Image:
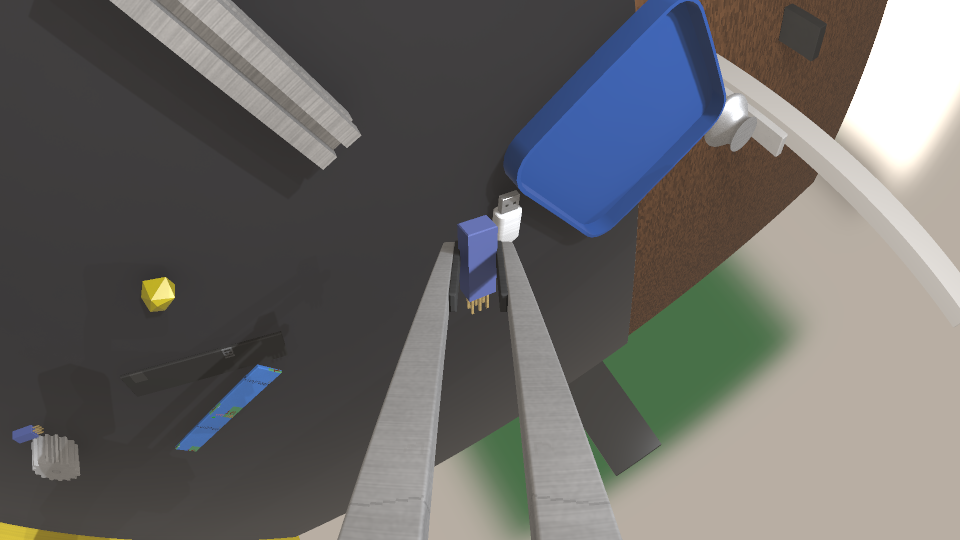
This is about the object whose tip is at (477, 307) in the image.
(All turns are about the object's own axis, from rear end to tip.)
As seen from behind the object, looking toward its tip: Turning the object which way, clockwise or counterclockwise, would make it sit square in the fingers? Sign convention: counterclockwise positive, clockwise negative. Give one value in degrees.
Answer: -28
